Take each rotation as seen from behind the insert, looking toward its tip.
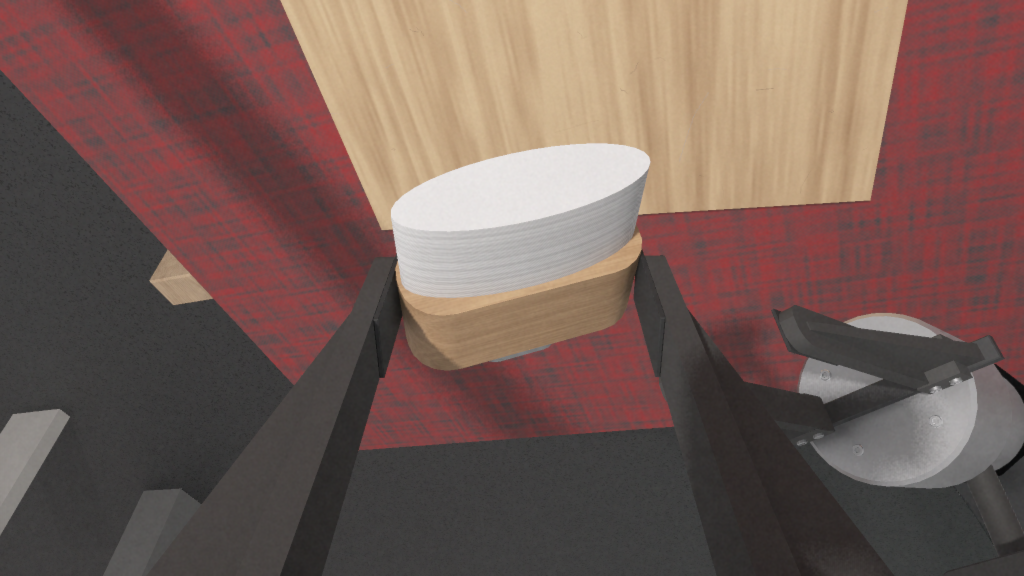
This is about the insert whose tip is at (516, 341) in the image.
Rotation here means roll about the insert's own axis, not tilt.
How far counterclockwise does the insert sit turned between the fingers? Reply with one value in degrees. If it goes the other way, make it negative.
19
